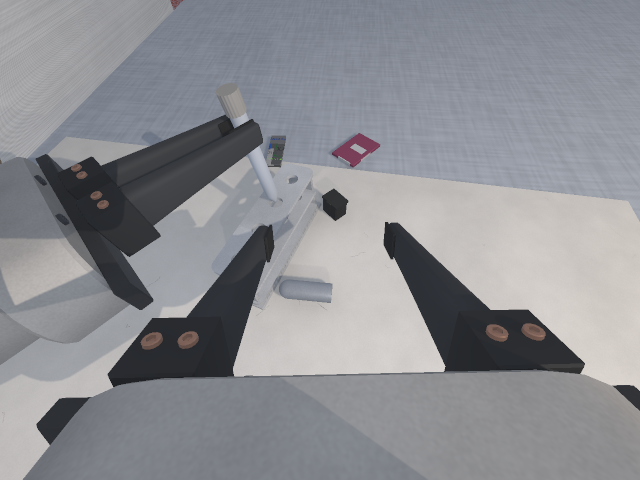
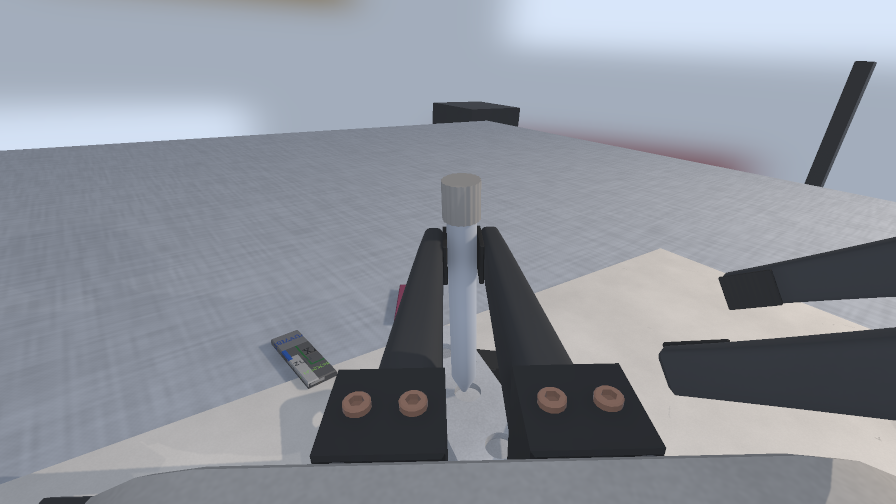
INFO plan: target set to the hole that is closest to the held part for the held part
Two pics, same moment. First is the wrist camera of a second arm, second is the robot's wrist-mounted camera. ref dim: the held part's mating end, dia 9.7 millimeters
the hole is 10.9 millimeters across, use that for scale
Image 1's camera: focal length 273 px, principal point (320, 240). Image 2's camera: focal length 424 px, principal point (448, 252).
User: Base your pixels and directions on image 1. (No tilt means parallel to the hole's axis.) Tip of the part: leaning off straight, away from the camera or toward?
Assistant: Away

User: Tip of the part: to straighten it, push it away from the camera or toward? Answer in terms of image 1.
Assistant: Toward

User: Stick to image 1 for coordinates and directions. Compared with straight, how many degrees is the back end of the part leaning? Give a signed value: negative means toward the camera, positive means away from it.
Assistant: -1.5°

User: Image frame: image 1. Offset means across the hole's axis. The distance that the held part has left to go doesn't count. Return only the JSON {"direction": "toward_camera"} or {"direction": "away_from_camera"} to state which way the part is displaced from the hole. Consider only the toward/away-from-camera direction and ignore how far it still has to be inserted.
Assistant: {"direction": "away_from_camera"}

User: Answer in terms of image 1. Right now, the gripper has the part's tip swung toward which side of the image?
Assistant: Right
